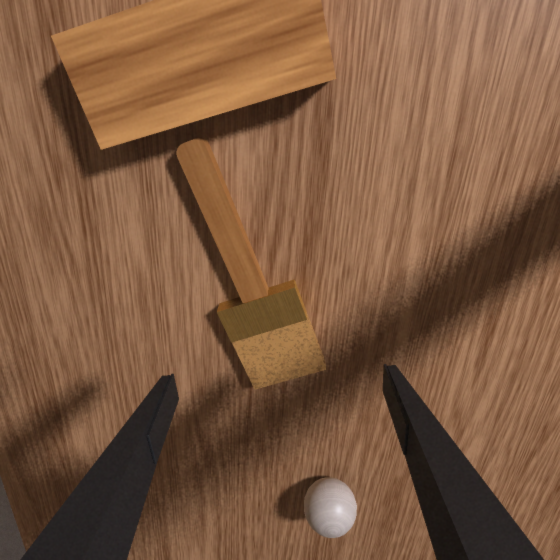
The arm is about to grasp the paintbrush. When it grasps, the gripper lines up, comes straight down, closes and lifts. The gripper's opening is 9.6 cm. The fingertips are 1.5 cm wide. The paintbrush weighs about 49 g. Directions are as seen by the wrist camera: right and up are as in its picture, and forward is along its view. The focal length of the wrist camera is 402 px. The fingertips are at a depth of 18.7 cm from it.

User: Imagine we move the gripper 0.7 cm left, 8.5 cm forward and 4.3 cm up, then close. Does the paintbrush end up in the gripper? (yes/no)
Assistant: yes
